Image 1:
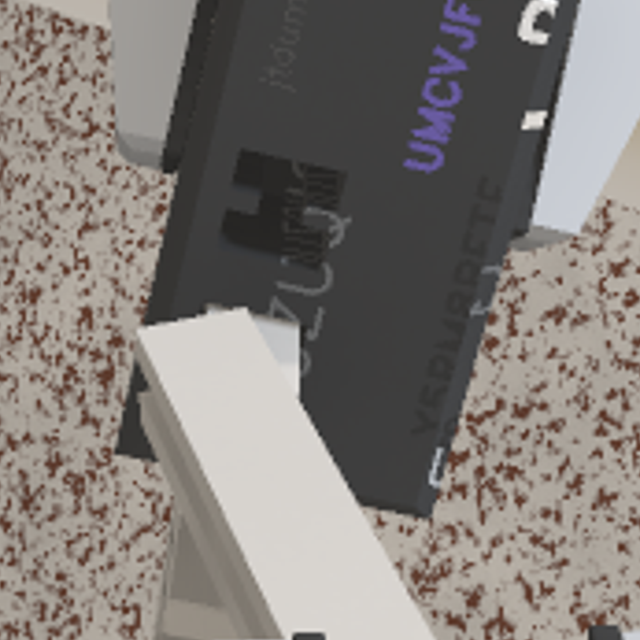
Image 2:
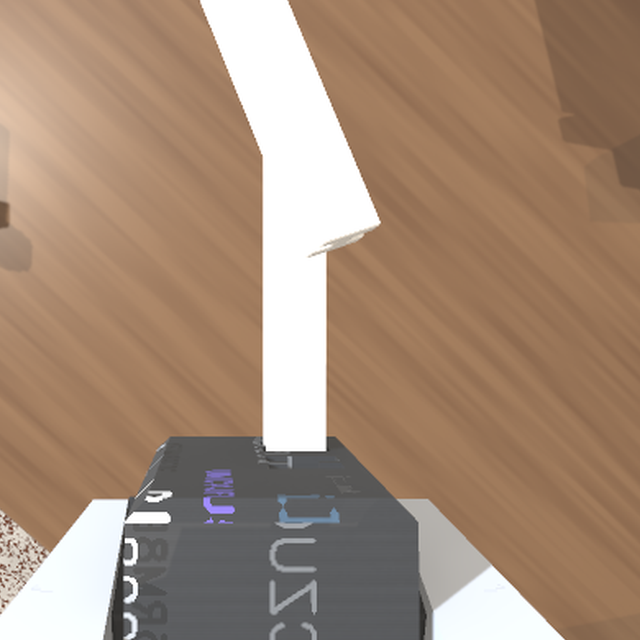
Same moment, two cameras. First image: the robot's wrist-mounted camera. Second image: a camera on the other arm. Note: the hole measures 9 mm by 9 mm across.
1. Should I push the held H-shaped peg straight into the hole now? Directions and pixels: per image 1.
Not yet. Swing the held H-shaped peg's rear end 20° to the left and 9° toward the viewer, pivoting on its leading end. Twist it 16° clockwise, as seen from its rear end. Move the held H-shaped peg 5.5 mm to the right and 2.1 mm toward the viewer. Then guide it straight in.
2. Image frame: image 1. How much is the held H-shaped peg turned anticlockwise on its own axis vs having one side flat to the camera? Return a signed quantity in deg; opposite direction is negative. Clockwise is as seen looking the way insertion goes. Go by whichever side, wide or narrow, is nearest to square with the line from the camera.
-20
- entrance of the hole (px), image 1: [281, 211]
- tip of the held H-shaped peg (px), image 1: [192, 363]
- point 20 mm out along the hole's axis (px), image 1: [276, 304]
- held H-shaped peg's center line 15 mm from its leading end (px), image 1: [257, 491]
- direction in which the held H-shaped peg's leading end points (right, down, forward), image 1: [-0.35, -0.45, 0.82]
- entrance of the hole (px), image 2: [303, 462]
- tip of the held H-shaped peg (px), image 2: [342, 242]
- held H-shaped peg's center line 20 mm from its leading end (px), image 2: [283, 100]
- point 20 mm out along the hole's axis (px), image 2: [303, 298]
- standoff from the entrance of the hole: 27.1 mm
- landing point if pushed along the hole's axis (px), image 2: [342, 458]
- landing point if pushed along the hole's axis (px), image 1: [211, 228]
